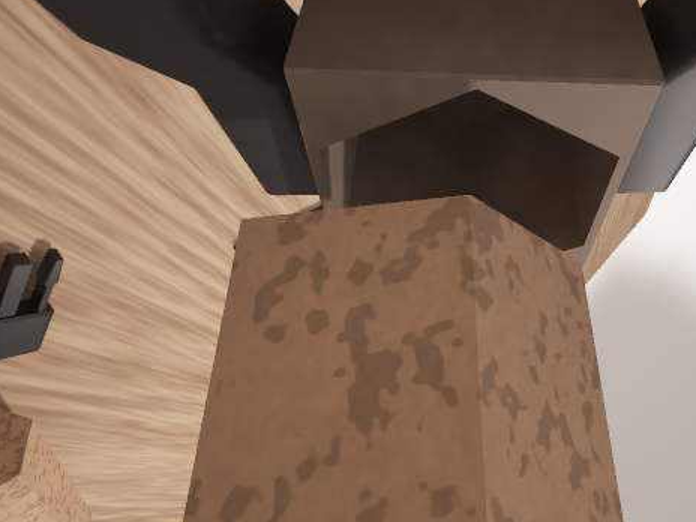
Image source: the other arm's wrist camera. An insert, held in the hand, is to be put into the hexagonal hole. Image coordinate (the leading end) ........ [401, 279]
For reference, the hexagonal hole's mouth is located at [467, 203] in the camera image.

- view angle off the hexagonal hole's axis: 55 degrees

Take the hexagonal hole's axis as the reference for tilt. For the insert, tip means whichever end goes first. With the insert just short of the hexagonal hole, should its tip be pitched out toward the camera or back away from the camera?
Back away from the camera

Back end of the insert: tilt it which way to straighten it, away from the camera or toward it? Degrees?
Toward the camera, 6°
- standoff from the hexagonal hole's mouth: 12 mm

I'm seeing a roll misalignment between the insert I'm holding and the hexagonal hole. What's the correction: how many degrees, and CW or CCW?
19° CCW

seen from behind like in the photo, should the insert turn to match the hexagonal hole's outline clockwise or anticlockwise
anticlockwise

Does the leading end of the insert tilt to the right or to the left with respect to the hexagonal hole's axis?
left

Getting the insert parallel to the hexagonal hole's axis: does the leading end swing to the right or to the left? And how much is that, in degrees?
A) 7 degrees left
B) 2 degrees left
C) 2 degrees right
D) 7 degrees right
C
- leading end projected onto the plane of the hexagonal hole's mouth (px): [408, 190]
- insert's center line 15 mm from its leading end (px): [398, 428]
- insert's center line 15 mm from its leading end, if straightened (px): [390, 425]

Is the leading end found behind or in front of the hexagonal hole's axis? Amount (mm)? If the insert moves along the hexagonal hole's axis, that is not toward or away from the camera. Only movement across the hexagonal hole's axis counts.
2 mm in front

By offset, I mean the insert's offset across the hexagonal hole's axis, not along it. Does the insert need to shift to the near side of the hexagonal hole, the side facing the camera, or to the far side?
far
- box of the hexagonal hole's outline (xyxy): [322, 97, 614, 273]
